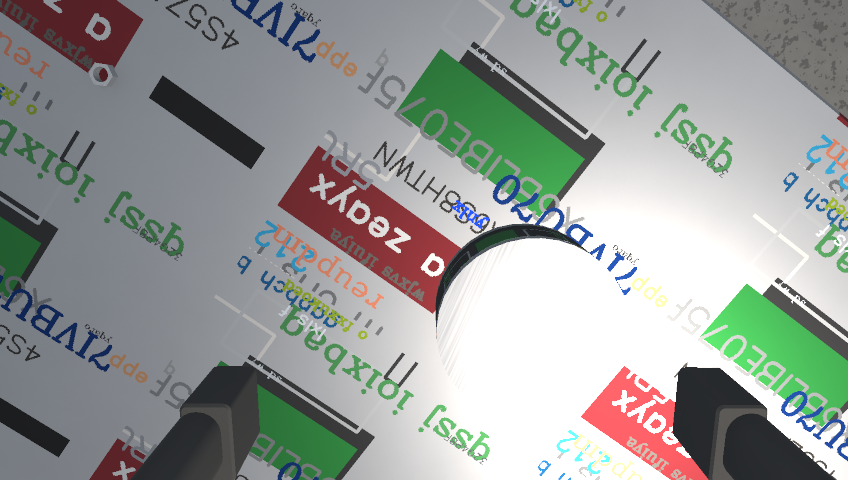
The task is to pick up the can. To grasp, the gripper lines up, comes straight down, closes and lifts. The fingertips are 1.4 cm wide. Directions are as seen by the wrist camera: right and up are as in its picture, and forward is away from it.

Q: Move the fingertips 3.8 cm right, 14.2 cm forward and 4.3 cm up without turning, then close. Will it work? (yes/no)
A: no

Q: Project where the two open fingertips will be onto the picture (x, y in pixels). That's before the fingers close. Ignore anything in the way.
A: (425, 225) and (625, 225)

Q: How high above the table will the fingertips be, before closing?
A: 1.1 cm

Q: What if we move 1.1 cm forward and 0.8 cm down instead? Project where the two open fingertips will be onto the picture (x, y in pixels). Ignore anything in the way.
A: (271, 421) and (655, 422)

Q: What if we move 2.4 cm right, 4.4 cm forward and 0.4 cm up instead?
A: (380, 346) and (691, 347)

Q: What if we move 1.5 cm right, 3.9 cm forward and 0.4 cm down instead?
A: (349, 377) and (669, 378)

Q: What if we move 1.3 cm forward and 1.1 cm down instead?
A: (273, 429) and (651, 430)
